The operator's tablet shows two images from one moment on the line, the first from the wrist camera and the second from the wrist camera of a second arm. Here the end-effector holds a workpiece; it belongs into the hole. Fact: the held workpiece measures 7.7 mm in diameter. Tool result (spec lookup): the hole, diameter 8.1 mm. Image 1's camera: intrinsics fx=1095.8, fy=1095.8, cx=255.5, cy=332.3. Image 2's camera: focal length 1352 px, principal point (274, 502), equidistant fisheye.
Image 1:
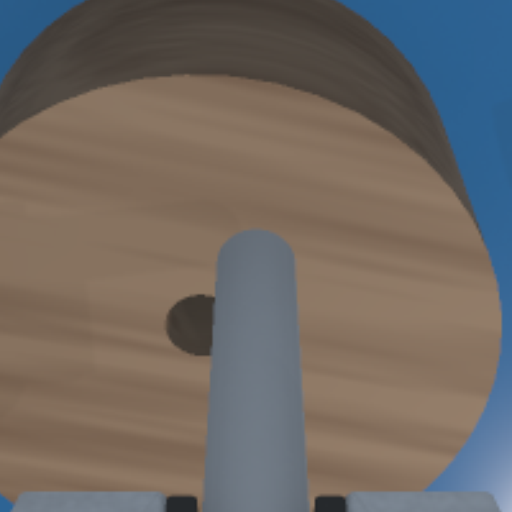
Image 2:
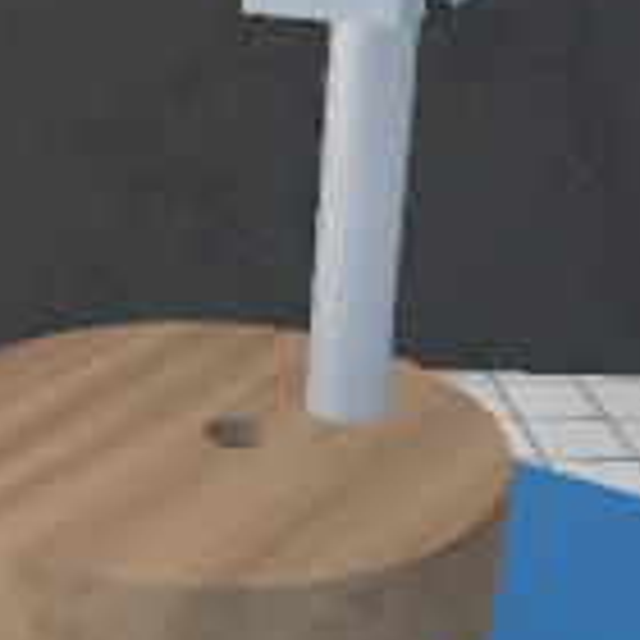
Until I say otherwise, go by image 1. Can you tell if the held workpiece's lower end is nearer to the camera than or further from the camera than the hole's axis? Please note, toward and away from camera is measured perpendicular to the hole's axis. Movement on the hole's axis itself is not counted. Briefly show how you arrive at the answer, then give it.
Image 1: tip at (256, 263), hole at (202, 325)
Image 2: tip at (345, 407), hole at (241, 432)
Let g be the gap along the axis, d the offset away from image 1's camera, and s the offset to the right in image 1
s ≈ 5.3 mm
In image 1 it looks -6.5 mm out along the axis: 0.56 g + 0.83 d - 0.03 s = -6.5
In image 2 it looks 2.9 mm out along the axis: 0.91 g + 0.14 d - 0.39 s = 2.9
Solving: g = 7.4 mm, d = -12.6 mm
So: nearer
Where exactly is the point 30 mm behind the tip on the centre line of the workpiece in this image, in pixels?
(256, 465)
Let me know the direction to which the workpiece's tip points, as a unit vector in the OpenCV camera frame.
[0.00, -0.56, 0.83]
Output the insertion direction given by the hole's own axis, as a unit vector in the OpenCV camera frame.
[0.00, -0.56, 0.83]
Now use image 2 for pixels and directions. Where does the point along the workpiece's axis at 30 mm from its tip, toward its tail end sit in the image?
(368, 103)
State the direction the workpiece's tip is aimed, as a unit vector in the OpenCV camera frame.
[-0.05, 0.89, 0.46]
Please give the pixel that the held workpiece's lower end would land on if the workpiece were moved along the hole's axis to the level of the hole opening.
(339, 476)
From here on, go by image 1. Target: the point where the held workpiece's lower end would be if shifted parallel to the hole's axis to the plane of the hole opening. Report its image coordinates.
(256, 227)
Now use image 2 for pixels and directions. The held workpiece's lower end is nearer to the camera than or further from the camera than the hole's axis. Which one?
nearer
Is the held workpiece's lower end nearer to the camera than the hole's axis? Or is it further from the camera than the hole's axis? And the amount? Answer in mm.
nearer, 9.0 mm
